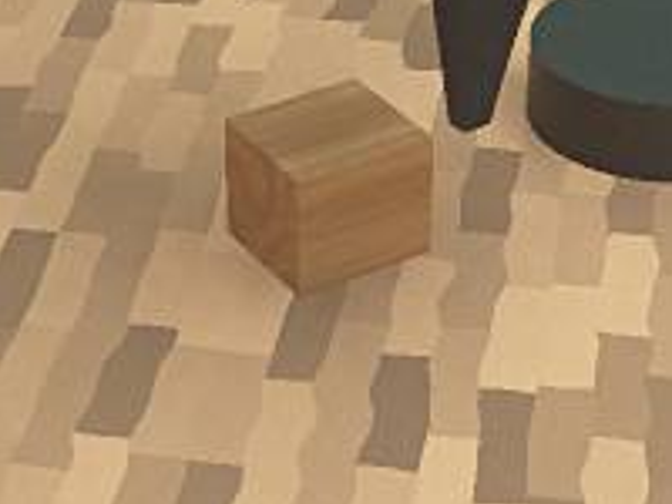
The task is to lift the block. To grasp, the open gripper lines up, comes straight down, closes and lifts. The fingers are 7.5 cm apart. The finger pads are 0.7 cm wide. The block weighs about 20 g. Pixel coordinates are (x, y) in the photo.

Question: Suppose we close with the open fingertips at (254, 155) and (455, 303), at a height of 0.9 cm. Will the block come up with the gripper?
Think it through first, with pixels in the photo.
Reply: Way in: clear.
The fingers overlap it by 2.1 cm from their tips.
Width at the pads: 3.1 cm
Once gripped, the pads press on it head-on.
Weight: about 20 g
Center of mass: (328, 185), 0.1 cm horizontally from the middle of where it's gripped
The pads can hold that.
Answer: Yes.
